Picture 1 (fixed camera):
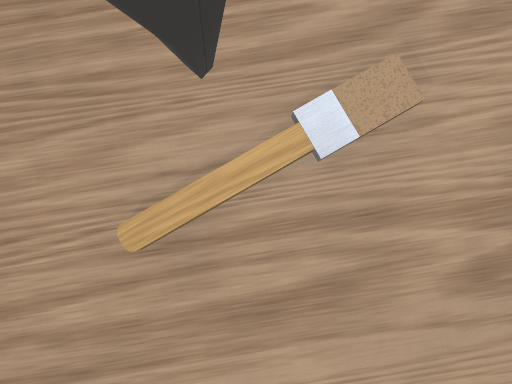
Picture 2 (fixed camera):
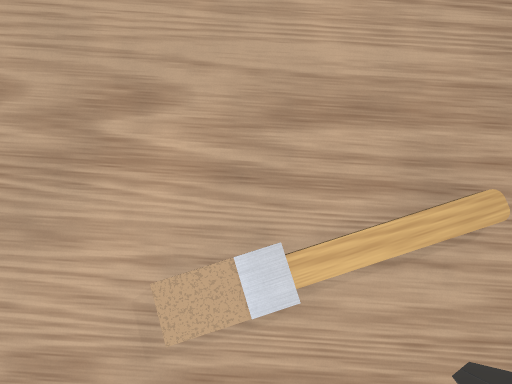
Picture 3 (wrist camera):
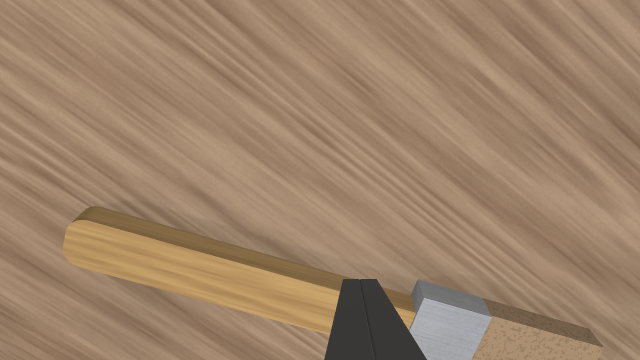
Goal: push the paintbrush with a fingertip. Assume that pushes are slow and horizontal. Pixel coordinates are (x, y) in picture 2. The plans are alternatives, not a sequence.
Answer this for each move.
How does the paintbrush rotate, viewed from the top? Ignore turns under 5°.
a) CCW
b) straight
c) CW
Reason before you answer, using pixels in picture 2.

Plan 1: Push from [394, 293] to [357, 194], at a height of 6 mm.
Center of mass: [311, 264]
Looking along the push, its line passes 37 mm right of the center of mass.
Pushing on the right turns it counterclockwise.
Answer: a

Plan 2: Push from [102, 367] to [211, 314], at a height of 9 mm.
Center of mass: [311, 264]
Looking along the push, its line passes 1 mm right of the center of mass.
That leaves almost no lever to turn it.
Answer: b
